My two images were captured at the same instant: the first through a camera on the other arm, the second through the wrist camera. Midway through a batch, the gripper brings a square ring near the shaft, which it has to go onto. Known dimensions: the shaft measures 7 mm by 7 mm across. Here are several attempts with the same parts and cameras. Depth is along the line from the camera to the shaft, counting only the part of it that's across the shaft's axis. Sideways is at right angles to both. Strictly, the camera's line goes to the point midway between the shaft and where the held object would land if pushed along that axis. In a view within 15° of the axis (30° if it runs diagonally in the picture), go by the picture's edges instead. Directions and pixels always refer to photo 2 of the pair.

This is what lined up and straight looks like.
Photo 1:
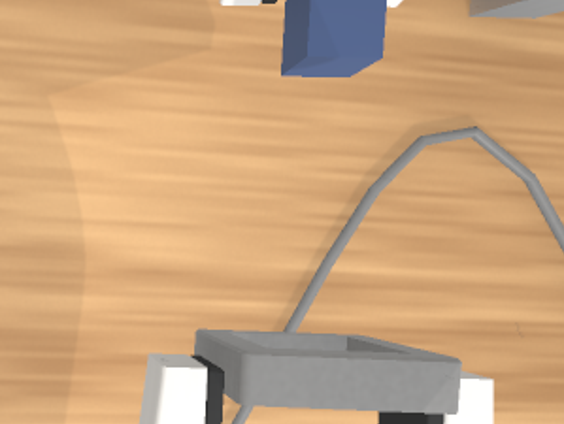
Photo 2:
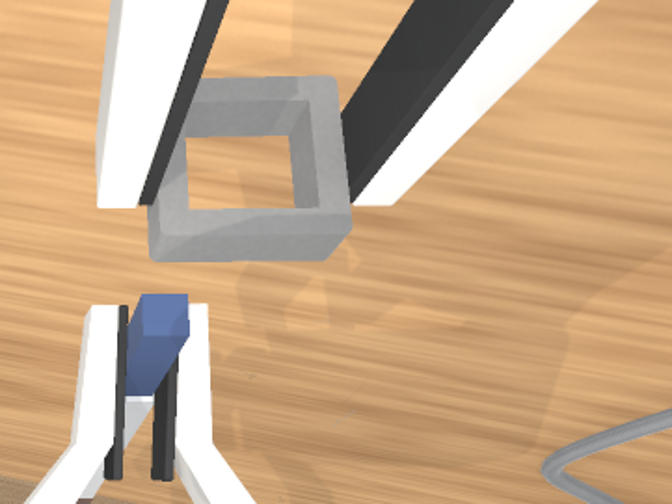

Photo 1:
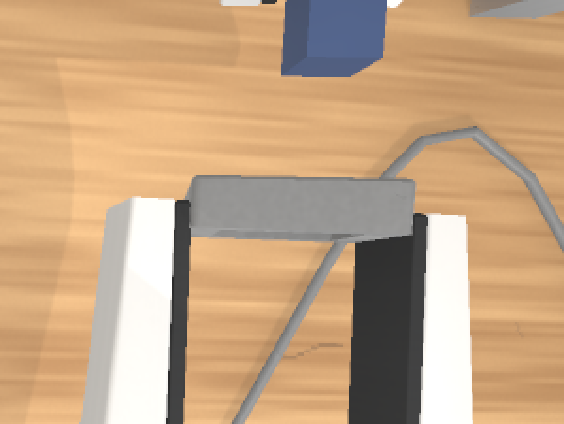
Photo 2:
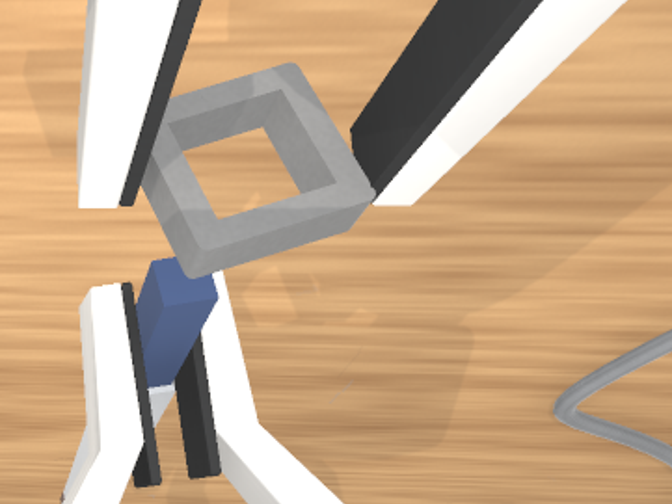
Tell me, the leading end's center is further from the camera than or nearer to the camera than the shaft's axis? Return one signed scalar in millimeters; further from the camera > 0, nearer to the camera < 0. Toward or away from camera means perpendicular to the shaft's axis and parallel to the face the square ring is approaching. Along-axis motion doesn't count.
3.9

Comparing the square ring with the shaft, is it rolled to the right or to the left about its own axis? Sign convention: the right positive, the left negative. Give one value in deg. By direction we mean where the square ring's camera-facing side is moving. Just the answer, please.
10

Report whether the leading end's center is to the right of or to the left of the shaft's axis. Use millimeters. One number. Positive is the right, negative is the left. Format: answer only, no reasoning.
0.7

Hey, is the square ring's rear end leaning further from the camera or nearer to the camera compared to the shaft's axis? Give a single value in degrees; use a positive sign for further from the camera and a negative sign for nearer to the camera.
0

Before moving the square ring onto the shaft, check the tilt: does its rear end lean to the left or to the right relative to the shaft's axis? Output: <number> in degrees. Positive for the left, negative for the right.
-1
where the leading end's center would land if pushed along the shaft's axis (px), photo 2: (200, 257)
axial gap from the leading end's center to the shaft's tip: 11.7 mm

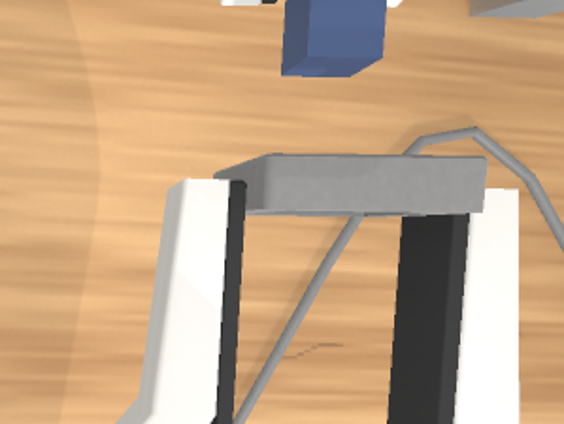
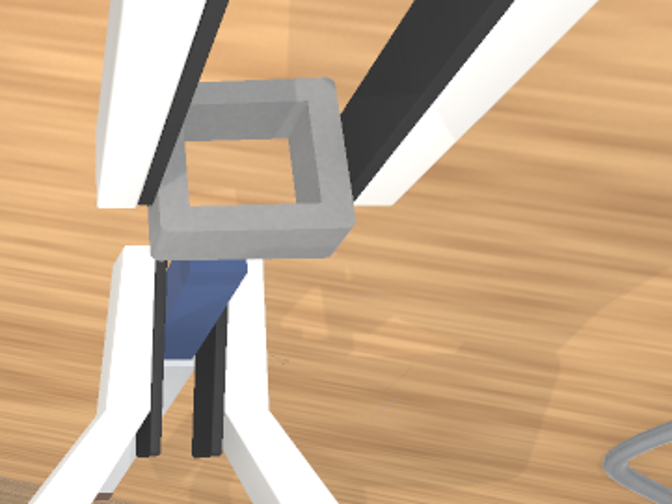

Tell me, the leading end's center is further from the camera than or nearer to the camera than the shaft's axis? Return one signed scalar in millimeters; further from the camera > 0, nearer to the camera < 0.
0.2

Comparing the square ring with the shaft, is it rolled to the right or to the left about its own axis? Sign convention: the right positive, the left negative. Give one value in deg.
0

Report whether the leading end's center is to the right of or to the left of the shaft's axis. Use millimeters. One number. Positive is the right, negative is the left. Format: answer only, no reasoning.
-1.6

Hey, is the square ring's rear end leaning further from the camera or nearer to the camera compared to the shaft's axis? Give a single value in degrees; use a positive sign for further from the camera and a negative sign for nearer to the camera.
1

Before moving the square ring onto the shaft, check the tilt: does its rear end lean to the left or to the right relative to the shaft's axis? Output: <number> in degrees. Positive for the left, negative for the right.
1
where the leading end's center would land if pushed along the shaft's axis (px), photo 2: (206, 241)
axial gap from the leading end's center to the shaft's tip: 9.4 mm

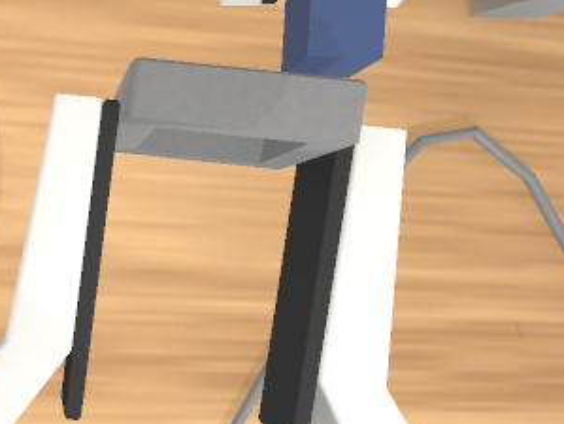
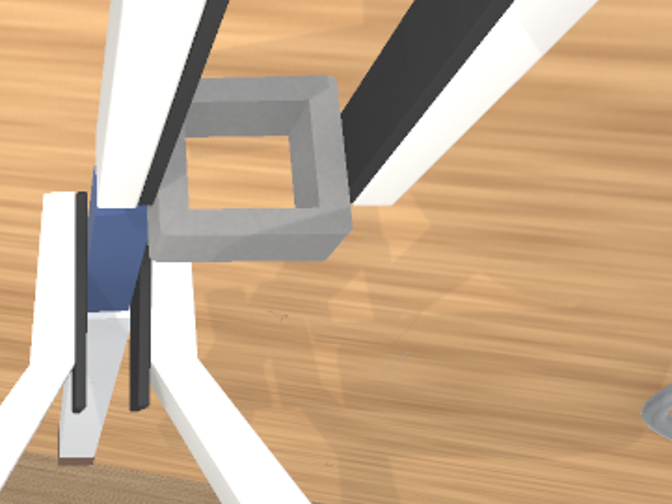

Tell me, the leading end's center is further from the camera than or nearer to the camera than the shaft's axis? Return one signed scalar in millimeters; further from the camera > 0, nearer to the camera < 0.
-0.3

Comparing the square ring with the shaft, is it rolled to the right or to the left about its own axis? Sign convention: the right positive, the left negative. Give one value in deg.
0

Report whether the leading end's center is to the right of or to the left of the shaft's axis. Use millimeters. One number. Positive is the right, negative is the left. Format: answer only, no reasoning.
11.9

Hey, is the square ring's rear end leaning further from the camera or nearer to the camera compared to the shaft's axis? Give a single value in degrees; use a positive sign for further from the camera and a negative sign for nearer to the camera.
2

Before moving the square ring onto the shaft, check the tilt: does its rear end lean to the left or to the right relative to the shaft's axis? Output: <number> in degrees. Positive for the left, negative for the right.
-4
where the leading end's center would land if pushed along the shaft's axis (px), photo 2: (223, 208)
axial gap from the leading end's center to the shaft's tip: 3.7 mm

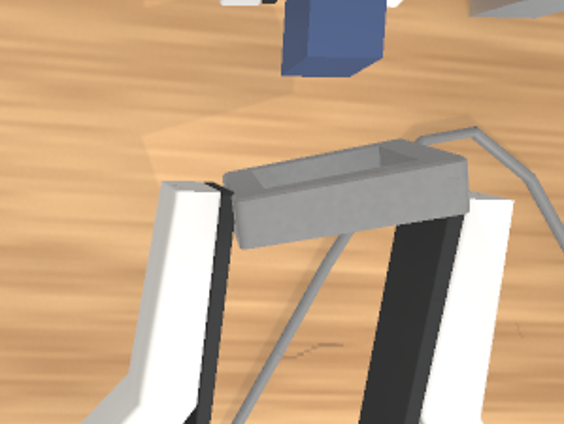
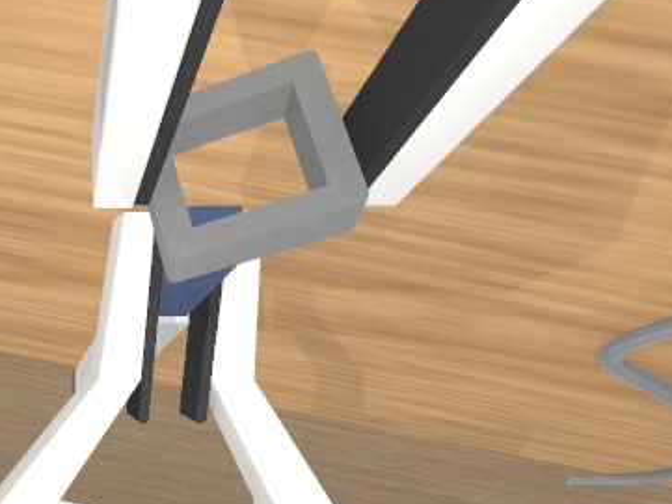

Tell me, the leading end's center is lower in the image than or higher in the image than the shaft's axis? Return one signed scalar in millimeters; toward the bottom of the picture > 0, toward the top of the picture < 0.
-1.2

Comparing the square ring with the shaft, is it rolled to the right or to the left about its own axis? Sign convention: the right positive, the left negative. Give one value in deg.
12

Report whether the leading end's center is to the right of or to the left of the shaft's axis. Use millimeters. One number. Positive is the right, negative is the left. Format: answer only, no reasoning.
-0.7

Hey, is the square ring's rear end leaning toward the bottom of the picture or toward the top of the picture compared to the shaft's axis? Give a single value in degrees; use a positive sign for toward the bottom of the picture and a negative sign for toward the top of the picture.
-12

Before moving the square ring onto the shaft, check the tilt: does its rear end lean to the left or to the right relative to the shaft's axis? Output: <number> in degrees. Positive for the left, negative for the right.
14
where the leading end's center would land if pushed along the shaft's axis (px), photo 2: (208, 223)
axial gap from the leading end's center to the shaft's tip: 9.4 mm
